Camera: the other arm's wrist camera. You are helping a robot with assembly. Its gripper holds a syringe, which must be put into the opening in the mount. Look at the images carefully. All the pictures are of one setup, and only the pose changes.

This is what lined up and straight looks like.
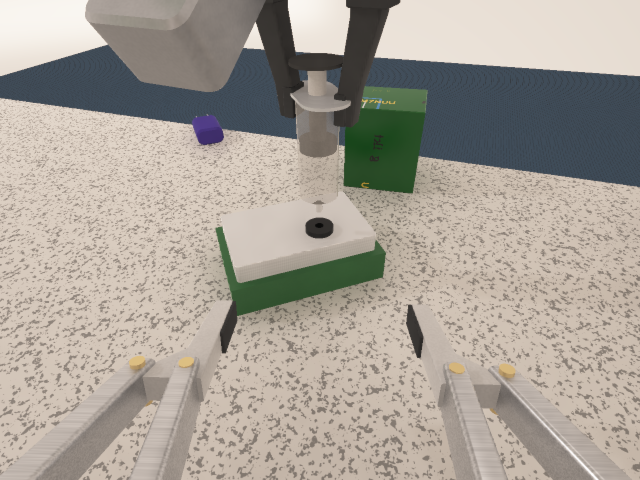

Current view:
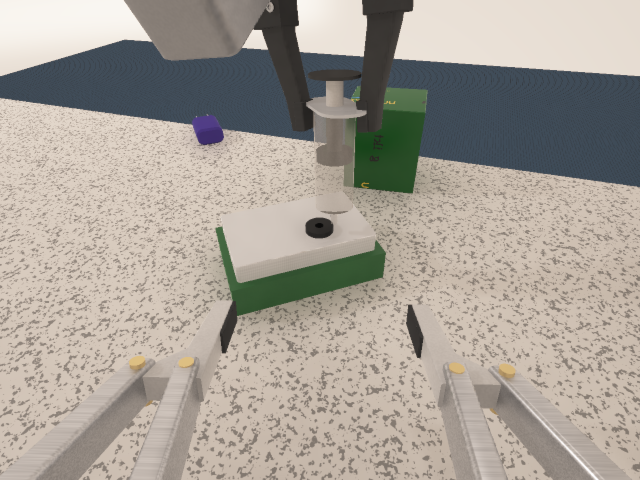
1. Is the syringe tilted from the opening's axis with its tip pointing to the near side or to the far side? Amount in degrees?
near side, 7°

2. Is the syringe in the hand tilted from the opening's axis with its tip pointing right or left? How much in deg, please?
0°

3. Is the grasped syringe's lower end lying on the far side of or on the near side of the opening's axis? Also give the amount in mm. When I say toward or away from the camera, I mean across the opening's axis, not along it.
near side, 2 mm
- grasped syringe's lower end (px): [334, 222]
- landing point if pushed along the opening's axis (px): [334, 227]
